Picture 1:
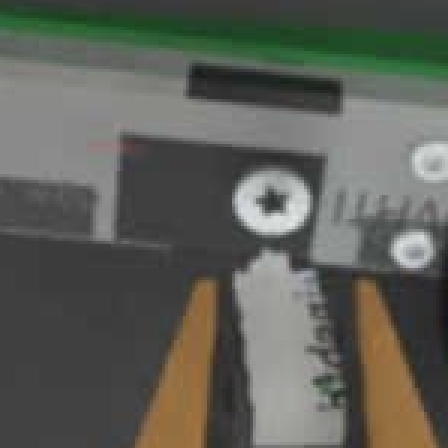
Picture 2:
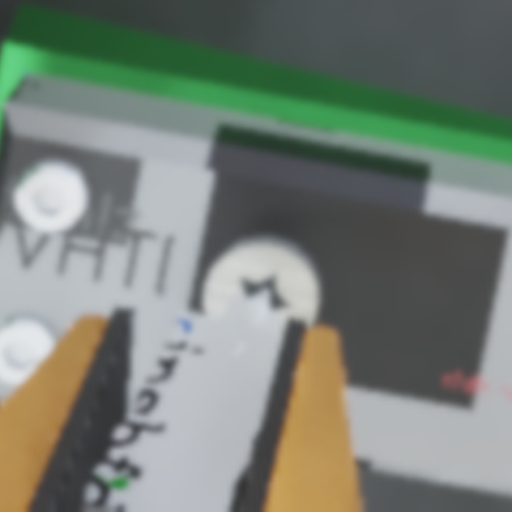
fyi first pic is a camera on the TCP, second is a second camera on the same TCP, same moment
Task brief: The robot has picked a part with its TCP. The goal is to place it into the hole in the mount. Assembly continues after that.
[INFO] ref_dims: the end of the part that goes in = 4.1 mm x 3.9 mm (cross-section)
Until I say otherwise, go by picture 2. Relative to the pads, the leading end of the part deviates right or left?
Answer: Right
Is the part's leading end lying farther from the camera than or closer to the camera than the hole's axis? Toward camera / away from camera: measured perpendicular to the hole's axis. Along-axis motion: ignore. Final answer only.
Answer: Closer
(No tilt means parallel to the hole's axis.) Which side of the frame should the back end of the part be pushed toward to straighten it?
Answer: Right
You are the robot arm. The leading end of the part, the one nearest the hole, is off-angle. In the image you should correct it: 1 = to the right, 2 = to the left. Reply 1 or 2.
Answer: 2
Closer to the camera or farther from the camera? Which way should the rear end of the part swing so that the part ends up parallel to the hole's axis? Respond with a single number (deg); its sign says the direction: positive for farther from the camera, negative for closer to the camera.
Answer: -6
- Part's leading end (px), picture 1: (268, 262)
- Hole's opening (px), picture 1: (272, 203)
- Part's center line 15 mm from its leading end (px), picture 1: (285, 351)
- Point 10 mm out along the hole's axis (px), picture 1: (271, 258)
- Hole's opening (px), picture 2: (260, 299)
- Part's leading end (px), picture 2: (253, 313)
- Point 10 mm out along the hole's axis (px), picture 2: (242, 366)
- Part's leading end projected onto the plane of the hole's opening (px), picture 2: (267, 266)
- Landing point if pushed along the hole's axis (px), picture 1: (269, 221)
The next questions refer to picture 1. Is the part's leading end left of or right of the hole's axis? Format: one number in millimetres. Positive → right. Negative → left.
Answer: 0
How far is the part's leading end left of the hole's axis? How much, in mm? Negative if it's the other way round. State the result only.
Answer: 0
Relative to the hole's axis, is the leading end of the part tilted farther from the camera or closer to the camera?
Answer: Farther
